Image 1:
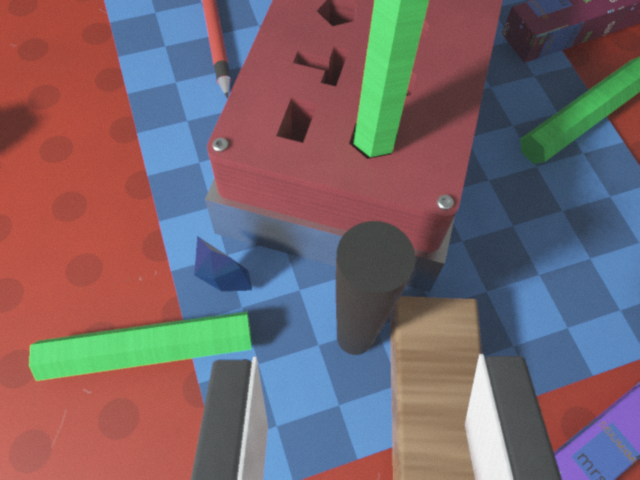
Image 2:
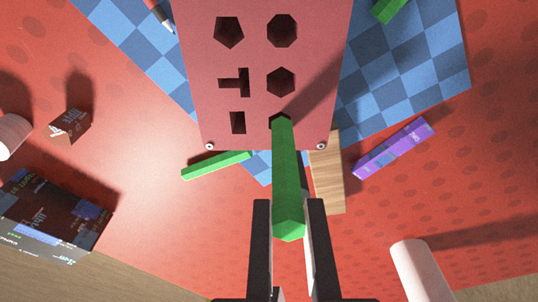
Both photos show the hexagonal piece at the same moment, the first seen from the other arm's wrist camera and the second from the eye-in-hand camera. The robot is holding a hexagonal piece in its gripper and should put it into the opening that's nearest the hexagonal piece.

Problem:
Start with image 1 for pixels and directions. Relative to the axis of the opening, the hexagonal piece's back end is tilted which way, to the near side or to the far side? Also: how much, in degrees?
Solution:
1° to the far side
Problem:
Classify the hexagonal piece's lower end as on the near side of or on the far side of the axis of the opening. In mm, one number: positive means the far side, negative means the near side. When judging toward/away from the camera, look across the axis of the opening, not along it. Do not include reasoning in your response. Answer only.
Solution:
-2
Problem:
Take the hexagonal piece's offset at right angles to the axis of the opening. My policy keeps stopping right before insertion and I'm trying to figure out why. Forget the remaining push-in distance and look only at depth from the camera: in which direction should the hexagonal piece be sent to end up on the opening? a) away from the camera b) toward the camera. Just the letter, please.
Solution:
a
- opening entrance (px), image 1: (373, 138)
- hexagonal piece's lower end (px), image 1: (375, 139)
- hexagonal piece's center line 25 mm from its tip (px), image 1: (383, 97)
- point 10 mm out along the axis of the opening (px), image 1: (376, 123)
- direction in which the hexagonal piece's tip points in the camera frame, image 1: [-0.04, 0.46, 0.89]
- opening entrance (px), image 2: (280, 123)
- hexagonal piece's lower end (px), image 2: (281, 126)
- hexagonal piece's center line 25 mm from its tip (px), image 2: (282, 145)
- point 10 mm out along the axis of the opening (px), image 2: (280, 130)
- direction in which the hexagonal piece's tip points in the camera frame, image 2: [0.00, -0.62, 0.78]
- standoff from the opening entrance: 2 mm
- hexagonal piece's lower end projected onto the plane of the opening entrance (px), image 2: (281, 124)
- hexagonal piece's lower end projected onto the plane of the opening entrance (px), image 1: (374, 142)
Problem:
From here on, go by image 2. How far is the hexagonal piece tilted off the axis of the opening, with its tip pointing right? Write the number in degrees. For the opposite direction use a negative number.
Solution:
0
